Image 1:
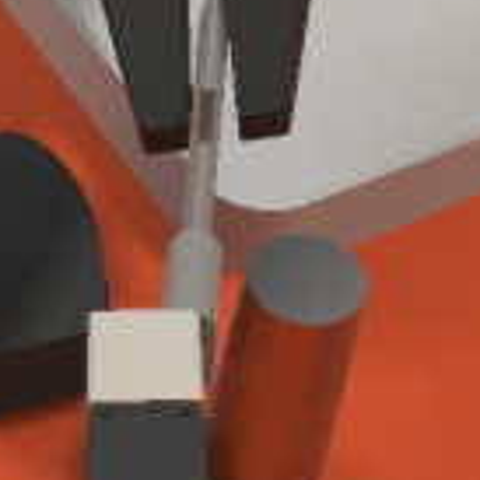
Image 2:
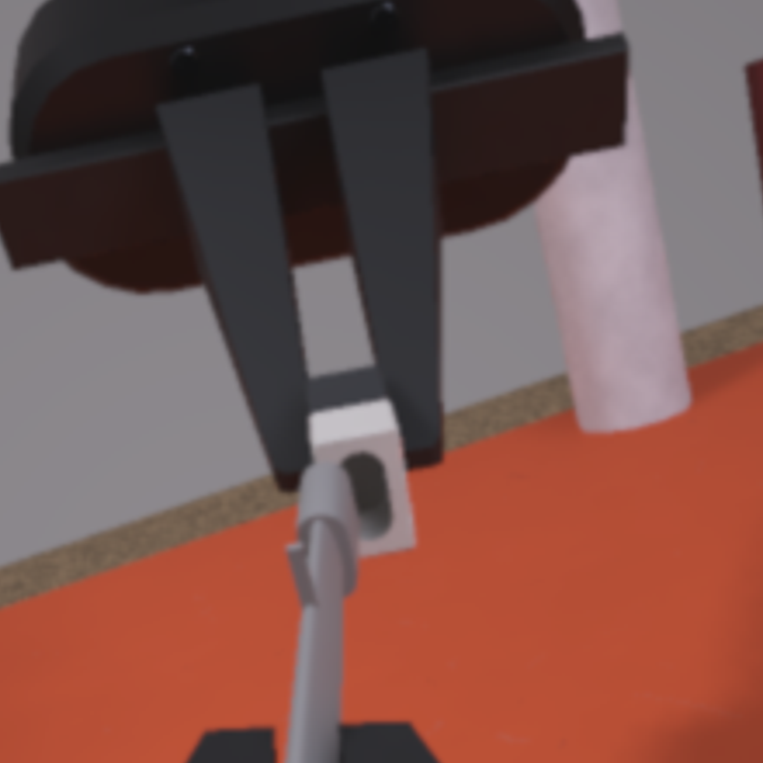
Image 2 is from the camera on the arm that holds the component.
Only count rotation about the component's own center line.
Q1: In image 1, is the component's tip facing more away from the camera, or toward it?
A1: toward

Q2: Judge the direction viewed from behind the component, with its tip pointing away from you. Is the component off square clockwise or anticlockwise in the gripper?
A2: anticlockwise
